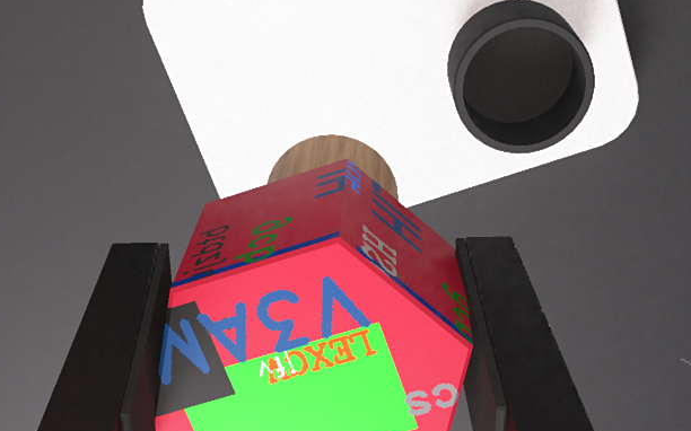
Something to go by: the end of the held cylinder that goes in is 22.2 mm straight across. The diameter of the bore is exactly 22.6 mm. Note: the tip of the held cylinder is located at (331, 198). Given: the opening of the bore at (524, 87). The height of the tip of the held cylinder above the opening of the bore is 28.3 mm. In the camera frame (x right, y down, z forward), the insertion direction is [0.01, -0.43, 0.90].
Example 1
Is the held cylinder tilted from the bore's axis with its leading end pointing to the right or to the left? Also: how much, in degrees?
Right, 2°

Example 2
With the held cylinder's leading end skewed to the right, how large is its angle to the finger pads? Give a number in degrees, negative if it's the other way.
4

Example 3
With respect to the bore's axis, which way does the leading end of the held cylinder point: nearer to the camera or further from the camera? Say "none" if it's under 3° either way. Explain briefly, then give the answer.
If it were straight, the held cylinder would be seen about 22° from end-on
It's seen about 21° from end-on
Its tail end leans 22 - 21 = 1° nearer to the camera, so its leading end points further from the camera
Answer: none

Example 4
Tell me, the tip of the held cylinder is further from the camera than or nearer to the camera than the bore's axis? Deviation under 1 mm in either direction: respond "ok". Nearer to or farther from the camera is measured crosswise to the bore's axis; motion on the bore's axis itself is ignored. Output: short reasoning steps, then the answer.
Leading end at (331, 198), bore at (524, 87)
Gap along the axis ≈ 28.3 mm
Pushed straight in, it lands at (333, 142)
Its miss has a component of 12.3 px further from the camera
Scale that way ≈ 5.12 px/mm
Offset = 12.3 / 5.12 = 2.4 mm
Answer: Further
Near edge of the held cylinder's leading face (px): (316, 135)
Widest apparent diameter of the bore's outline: 125 px
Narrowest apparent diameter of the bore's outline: 116 px
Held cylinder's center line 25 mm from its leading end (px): (324, 258)
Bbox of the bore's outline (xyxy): [463, 26, 585, 145]
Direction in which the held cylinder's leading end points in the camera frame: [0.04, -0.41, 0.91]
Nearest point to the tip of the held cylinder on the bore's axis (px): (548, 137)
